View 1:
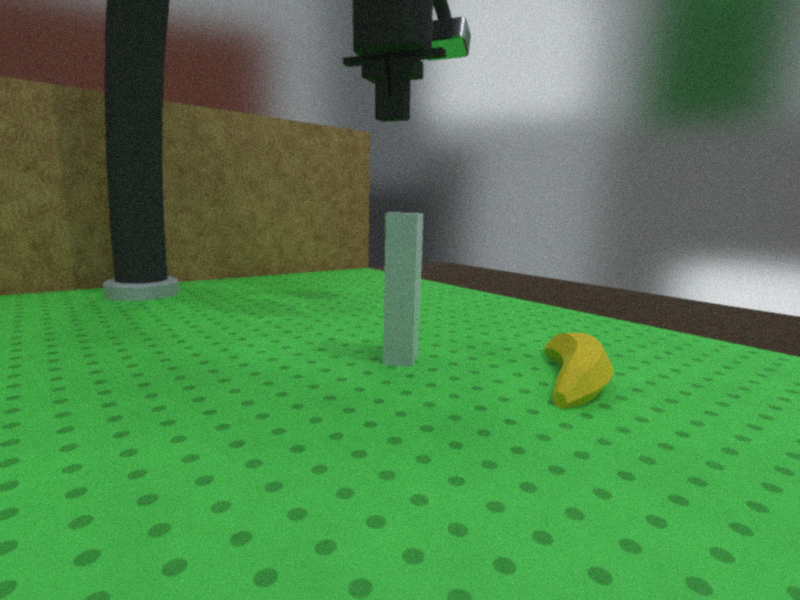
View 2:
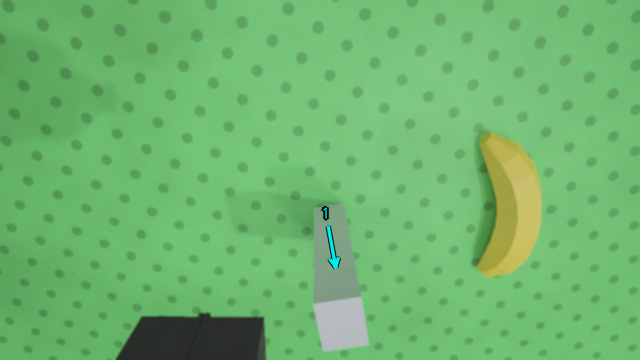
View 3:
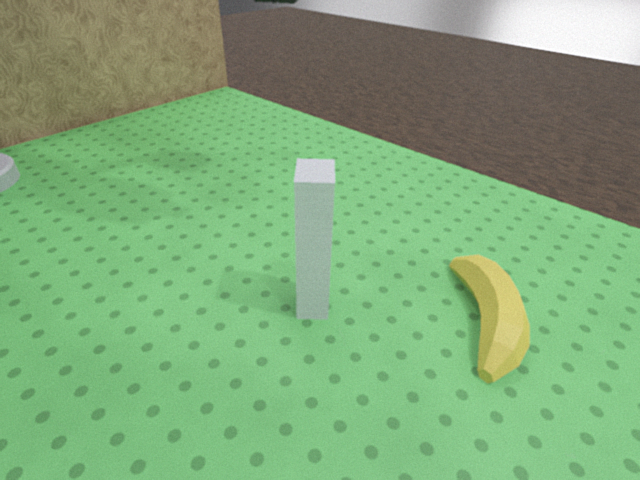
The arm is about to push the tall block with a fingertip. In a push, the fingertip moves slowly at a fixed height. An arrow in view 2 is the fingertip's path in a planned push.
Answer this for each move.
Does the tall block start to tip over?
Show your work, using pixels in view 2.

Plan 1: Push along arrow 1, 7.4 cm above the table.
Center of mass: (335, 261)
Path: (328, 226) to (335, 267)
The push is 7.4 cm up, and the edge of the base is 1.5 cm past the center of mass.
Tipping takes table friction over about 0.2, and most tables have more.
Answer: Yes
